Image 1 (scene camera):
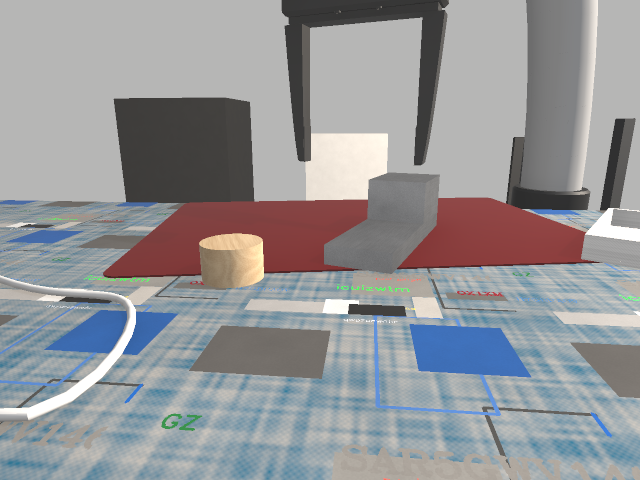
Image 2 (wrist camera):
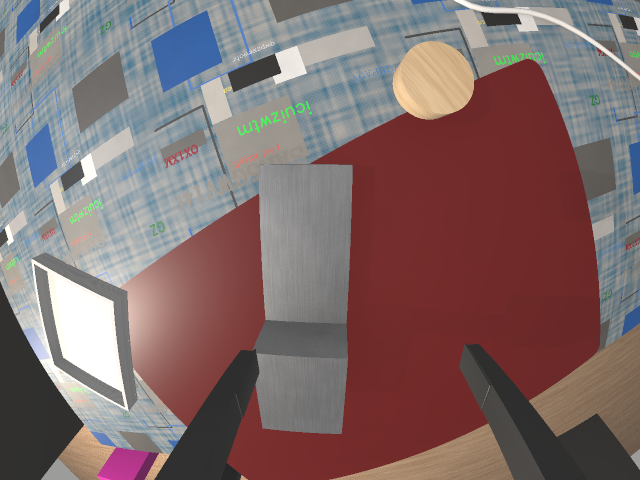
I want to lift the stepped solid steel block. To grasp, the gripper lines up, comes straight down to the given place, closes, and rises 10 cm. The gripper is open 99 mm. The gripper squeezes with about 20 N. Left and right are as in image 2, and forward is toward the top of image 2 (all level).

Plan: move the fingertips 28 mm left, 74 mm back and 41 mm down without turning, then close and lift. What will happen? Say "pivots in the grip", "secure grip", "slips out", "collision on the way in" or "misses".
pivots in the grip
